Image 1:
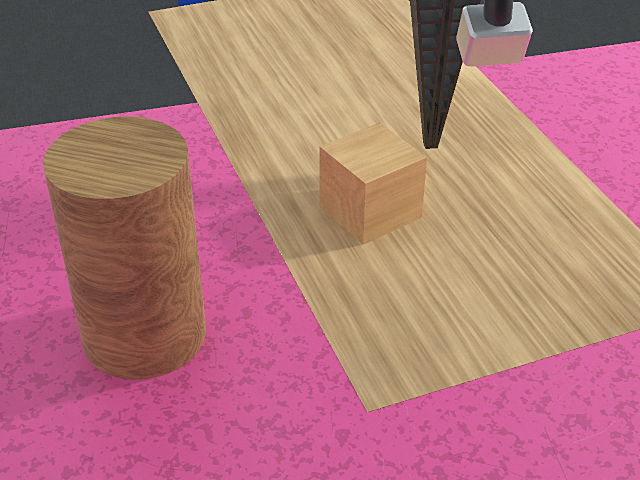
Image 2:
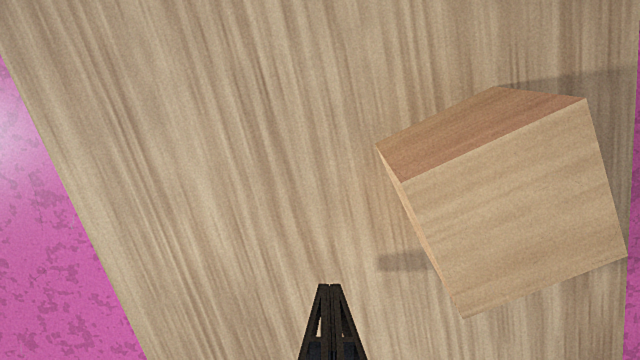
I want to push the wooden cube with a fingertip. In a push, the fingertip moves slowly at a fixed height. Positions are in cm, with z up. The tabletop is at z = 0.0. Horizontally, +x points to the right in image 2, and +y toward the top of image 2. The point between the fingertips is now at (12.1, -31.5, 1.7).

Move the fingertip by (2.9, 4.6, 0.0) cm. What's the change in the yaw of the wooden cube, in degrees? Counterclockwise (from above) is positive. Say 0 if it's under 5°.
-28
